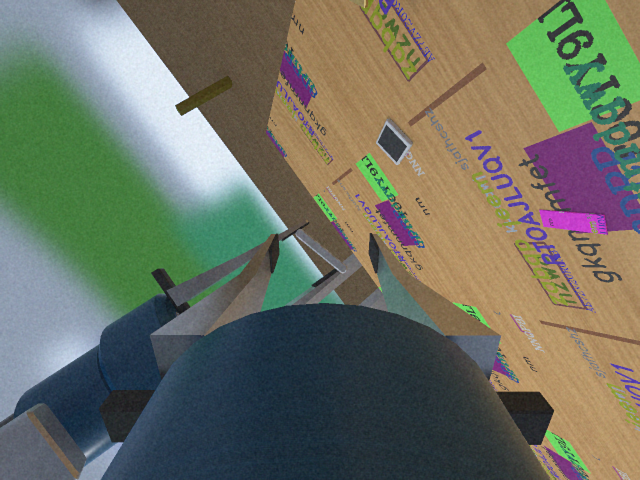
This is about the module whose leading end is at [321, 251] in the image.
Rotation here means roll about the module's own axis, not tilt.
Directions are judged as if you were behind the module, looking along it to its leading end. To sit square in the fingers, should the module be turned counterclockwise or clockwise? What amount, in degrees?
17 degrees counterclockwise
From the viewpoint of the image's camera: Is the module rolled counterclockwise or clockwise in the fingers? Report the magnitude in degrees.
17 degrees counterclockwise
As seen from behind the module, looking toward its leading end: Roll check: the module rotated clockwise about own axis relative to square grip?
Yes
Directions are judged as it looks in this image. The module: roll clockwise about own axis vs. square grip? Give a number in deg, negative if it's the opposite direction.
-17
